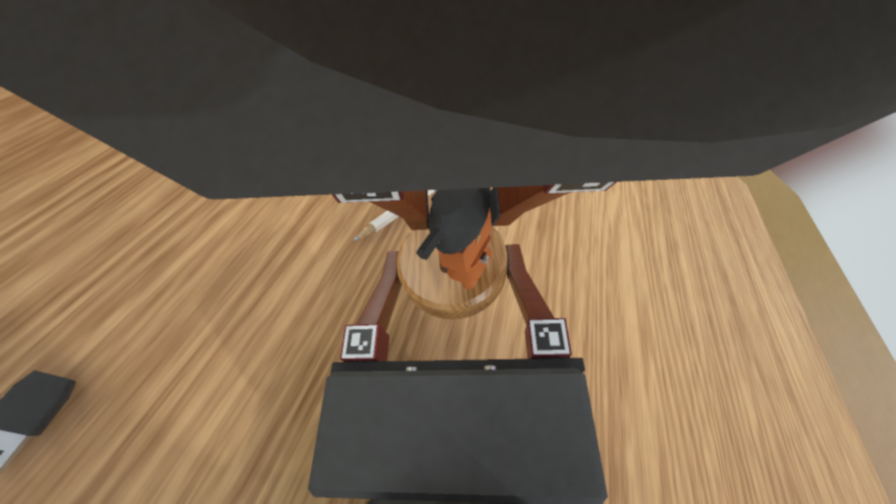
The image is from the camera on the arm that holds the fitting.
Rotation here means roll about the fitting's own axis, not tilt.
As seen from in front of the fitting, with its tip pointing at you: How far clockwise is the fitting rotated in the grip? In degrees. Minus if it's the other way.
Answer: -32
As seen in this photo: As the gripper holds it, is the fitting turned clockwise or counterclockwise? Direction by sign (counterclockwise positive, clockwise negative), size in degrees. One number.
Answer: -32
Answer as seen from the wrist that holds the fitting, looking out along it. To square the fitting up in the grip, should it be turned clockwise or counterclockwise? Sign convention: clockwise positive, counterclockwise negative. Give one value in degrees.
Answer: -32
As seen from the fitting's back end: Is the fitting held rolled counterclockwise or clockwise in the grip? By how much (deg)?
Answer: Clockwise, 32 degrees
